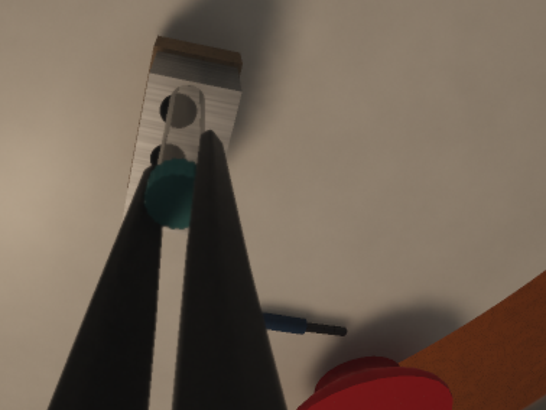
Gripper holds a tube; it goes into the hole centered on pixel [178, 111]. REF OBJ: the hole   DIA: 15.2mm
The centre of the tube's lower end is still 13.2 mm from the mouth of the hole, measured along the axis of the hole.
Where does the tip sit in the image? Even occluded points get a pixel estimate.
(187,100)
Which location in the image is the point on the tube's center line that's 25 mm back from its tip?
(185,126)
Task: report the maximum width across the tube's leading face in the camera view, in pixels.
31
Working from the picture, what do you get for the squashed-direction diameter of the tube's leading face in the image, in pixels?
29
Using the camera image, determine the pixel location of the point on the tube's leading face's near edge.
(189,85)
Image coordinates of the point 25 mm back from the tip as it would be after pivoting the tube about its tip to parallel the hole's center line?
(185,126)
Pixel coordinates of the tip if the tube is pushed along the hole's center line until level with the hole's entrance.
(188,89)
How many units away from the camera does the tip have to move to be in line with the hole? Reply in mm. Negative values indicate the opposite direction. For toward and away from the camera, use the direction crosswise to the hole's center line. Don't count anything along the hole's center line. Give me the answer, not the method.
9.9
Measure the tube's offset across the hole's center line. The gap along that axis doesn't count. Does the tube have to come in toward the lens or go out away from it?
out
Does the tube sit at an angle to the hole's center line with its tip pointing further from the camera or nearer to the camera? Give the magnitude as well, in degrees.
0 deg
